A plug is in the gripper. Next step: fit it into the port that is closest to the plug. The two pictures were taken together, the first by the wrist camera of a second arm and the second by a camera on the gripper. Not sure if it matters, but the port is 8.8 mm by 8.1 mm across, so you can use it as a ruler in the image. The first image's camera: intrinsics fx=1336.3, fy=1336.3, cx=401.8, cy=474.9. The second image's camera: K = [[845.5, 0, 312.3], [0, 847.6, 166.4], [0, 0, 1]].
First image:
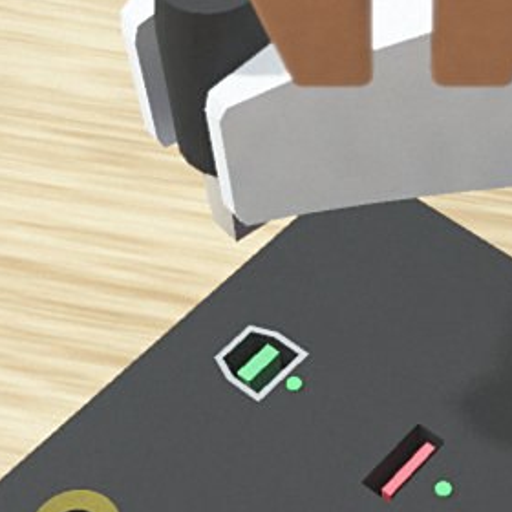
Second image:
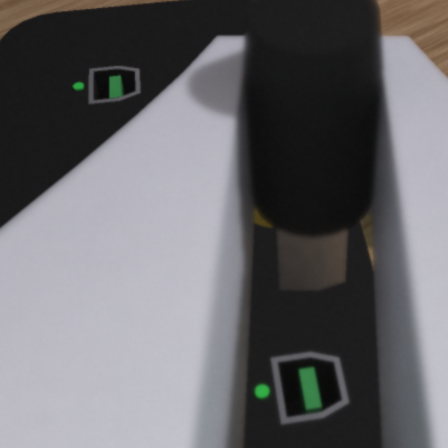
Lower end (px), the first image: (244, 209)
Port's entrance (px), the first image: (257, 359)
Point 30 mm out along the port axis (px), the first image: (236, 216)
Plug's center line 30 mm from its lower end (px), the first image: (216, 13)
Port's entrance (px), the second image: (310, 385)
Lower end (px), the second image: (312, 262)
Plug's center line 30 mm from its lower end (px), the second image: (313, 56)
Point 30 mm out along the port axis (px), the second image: (310, 253)
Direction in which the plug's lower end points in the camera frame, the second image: [0.00, 0.70, 0.72]
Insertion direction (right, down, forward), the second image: [0.00, 0.69, 0.72]
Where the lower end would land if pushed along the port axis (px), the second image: (311, 393)
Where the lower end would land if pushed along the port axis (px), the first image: (264, 353)
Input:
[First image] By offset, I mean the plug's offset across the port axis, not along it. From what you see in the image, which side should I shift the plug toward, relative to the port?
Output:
The left
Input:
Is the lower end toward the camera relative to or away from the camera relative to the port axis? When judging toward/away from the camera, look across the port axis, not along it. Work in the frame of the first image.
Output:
Away
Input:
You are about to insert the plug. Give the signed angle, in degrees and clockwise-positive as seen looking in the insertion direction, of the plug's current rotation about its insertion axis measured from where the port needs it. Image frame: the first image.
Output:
+10°
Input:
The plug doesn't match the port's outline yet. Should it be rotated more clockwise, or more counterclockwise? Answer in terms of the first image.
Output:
It should be rotated more counterclockwise.
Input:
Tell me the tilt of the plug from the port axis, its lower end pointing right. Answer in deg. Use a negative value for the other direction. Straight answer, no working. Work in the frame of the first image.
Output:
0
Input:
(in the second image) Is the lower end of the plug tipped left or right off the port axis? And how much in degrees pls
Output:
0 degrees
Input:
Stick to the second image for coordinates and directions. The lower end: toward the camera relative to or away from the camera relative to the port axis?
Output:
Toward
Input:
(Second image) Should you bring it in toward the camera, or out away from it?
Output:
Out away from it
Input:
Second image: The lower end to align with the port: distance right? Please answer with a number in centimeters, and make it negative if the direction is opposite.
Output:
-0.02
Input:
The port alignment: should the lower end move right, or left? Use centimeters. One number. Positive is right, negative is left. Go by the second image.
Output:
-0.02
